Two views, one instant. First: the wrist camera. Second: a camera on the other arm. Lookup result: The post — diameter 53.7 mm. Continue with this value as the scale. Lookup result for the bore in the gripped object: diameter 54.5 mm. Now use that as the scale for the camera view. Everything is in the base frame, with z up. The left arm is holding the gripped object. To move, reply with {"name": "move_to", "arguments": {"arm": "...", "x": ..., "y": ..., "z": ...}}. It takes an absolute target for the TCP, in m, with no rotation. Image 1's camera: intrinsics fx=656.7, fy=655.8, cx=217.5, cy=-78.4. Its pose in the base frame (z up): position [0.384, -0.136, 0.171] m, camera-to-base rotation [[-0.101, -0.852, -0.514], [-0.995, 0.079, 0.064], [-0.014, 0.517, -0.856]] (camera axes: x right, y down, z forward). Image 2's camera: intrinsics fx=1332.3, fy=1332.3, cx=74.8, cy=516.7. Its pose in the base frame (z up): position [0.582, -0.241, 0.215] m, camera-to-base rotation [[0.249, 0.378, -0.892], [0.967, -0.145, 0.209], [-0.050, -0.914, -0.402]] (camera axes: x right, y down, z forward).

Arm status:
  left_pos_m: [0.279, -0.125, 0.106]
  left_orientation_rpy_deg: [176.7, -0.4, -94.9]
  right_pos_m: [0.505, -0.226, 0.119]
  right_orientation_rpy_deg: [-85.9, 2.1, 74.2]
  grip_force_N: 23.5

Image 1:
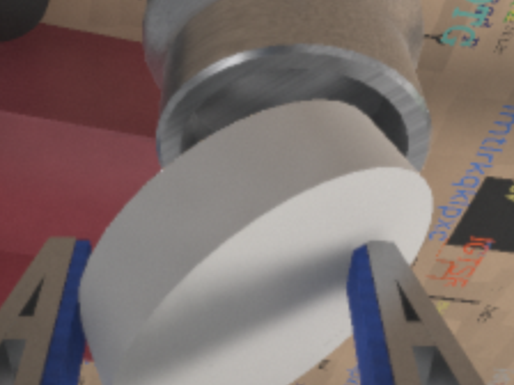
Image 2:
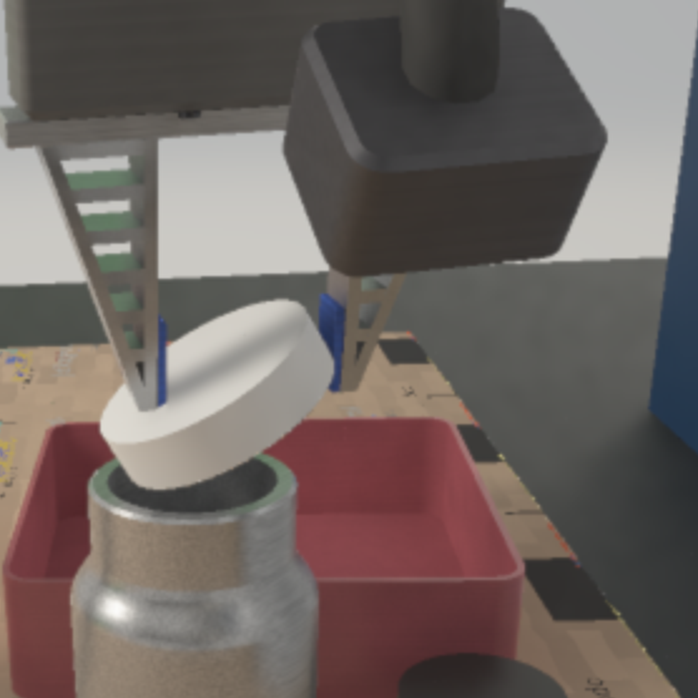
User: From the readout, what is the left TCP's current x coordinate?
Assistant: 0.279
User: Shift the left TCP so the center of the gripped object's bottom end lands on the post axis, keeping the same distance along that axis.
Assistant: {"name": "move_to", "arguments": {"arm": "left", "x": 0.279, "y": -0.135, "z": 0.106}}
